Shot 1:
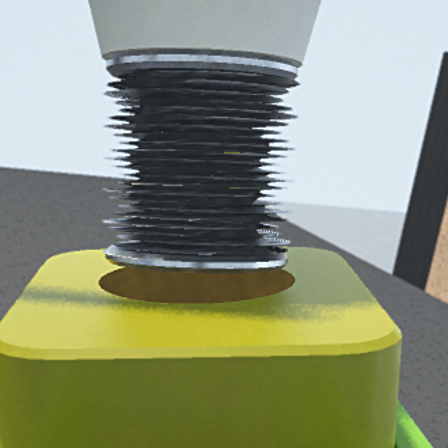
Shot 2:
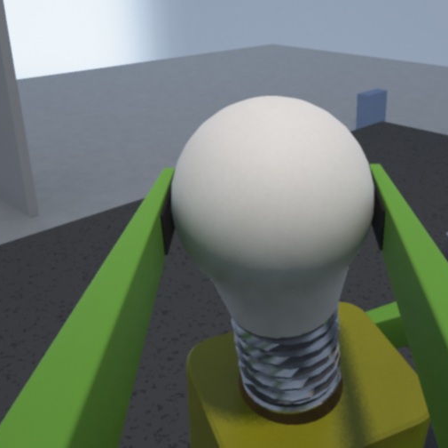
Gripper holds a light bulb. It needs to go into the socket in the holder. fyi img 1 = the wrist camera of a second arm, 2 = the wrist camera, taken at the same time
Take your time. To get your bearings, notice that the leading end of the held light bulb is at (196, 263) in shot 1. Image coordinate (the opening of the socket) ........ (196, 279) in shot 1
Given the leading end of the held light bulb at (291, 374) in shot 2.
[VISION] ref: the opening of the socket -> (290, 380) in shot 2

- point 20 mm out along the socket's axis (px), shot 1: (194, 127)
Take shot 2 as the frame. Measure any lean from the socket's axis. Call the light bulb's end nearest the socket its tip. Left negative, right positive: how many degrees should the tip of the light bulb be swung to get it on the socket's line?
-7.0°
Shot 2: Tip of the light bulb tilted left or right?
Right
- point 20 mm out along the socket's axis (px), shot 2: (294, 322)
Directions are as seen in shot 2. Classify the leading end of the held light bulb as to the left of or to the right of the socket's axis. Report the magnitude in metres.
0.0000 m
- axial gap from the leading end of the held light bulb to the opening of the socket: 0.0021 m
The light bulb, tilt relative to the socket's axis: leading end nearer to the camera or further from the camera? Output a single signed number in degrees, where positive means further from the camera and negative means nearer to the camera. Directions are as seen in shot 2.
+0.8
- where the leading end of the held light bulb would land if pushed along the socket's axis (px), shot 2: (290, 380)
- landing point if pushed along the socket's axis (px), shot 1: (196, 279)
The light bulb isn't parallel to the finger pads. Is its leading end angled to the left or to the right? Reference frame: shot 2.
right
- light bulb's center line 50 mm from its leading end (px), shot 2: (274, 211)
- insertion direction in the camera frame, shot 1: [0.01, 0.93, 0.36]
